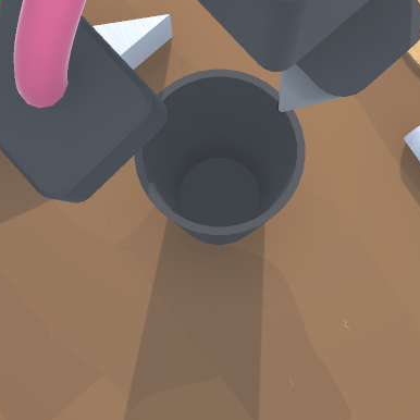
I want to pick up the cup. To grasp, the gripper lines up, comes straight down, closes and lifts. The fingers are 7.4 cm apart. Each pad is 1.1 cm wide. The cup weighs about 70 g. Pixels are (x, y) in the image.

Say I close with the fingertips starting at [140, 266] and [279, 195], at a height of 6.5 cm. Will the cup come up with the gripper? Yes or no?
No
